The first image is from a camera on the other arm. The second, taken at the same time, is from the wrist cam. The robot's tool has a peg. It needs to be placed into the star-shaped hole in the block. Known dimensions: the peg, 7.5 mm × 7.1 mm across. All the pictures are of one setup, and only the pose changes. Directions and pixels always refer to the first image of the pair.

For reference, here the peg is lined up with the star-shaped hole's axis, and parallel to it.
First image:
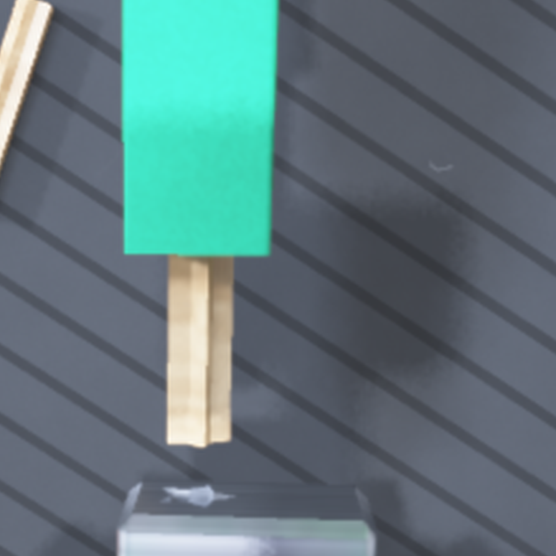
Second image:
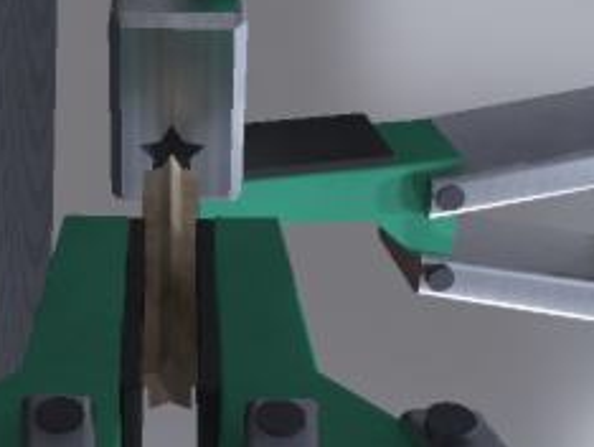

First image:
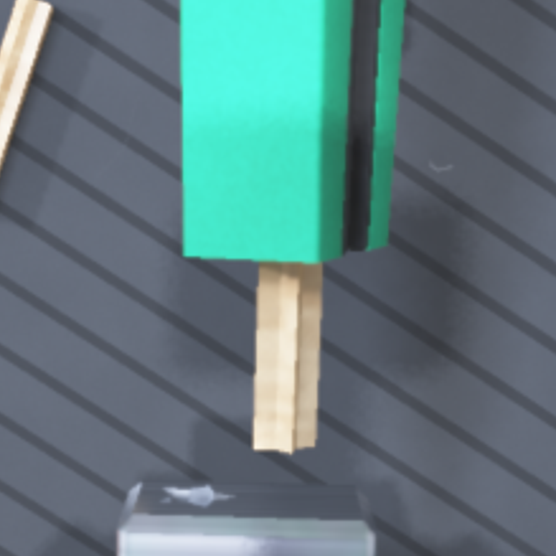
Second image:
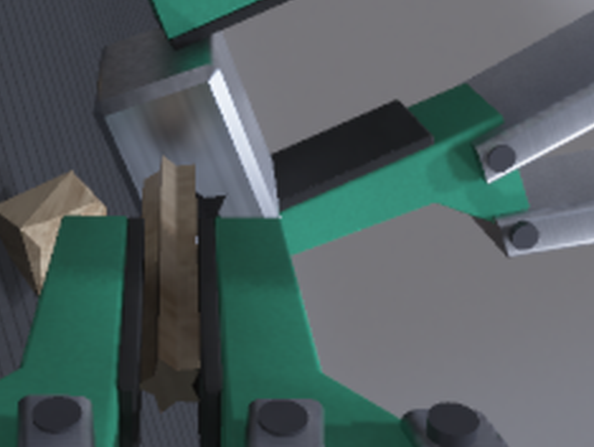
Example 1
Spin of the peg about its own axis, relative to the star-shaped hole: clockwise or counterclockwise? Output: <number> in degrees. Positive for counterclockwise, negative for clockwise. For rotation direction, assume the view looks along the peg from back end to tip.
-1.6

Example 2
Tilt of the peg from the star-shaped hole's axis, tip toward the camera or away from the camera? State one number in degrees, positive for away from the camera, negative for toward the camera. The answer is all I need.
0.0

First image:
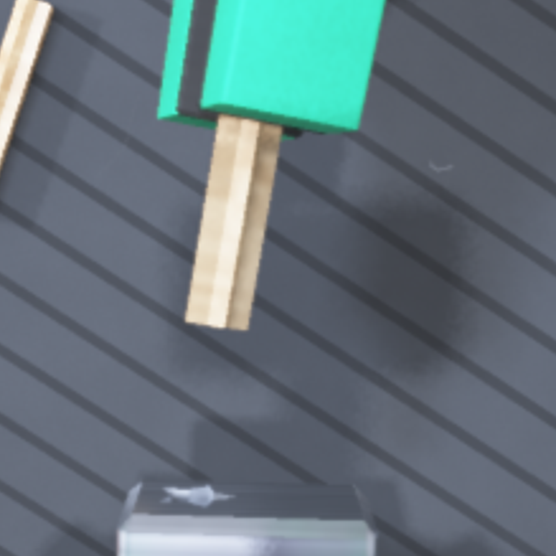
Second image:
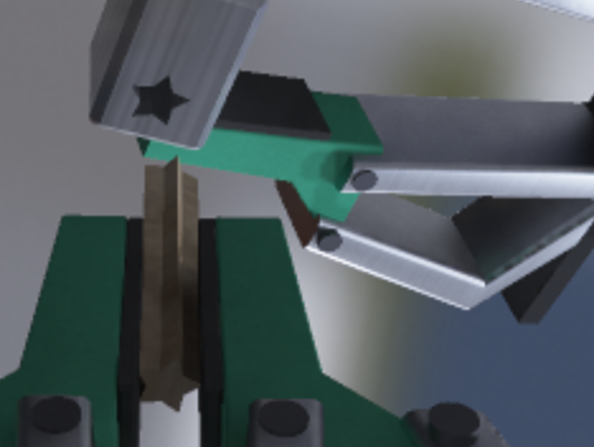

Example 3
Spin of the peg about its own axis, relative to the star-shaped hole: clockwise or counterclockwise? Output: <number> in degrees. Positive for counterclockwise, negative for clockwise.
+2.0

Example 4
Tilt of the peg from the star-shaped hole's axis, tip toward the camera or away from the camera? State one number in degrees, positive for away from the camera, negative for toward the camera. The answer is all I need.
-5.4

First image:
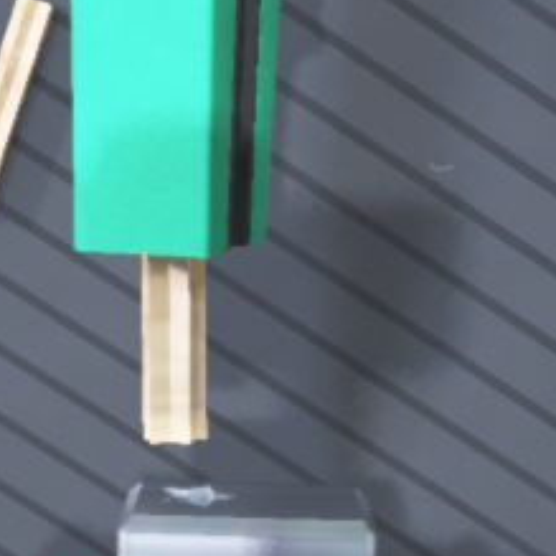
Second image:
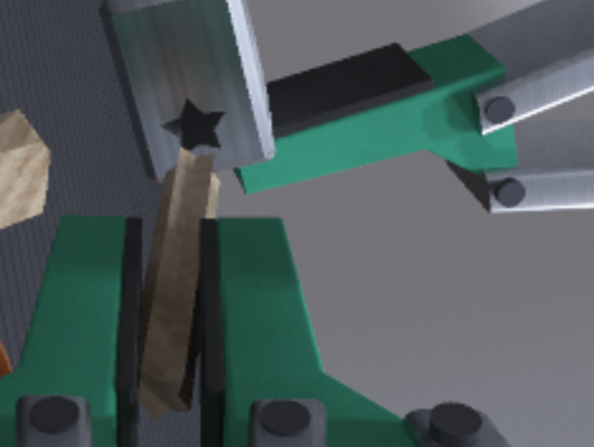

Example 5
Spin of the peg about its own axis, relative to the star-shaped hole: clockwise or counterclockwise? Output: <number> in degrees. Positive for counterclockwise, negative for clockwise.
+13.8

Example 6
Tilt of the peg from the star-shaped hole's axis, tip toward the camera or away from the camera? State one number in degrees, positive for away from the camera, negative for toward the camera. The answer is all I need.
-6.5

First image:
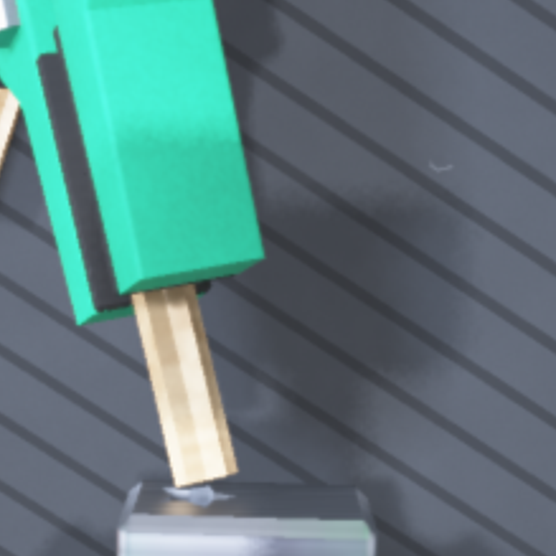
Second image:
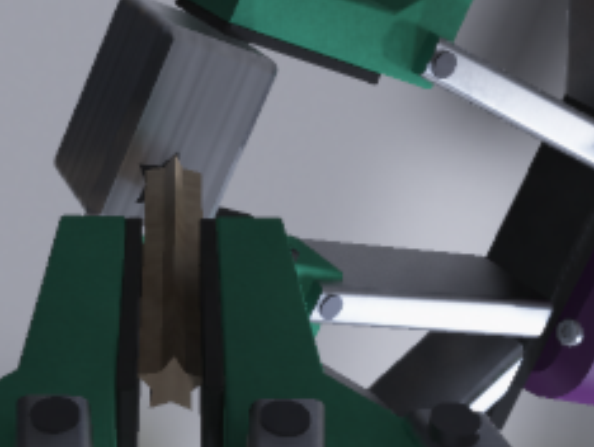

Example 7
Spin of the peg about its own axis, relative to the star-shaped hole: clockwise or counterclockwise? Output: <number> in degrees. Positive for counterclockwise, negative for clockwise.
+22.2

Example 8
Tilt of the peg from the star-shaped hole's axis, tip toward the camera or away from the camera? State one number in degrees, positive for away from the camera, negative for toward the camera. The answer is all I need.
-14.6

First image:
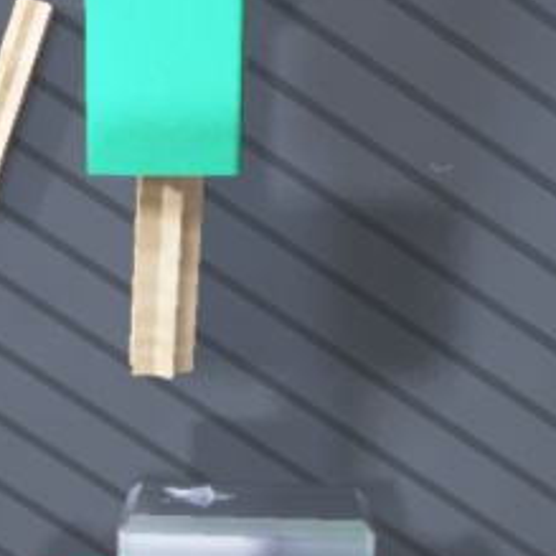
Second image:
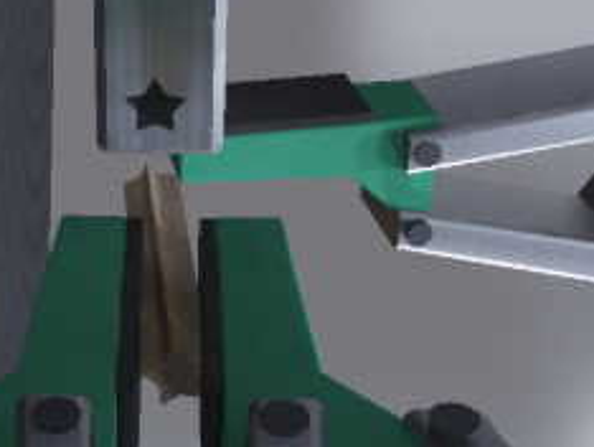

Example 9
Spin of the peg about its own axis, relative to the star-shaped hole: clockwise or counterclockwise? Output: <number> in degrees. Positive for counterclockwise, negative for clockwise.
+8.9

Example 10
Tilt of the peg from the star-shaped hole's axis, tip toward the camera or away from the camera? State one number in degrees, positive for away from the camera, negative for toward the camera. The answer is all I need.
+4.7
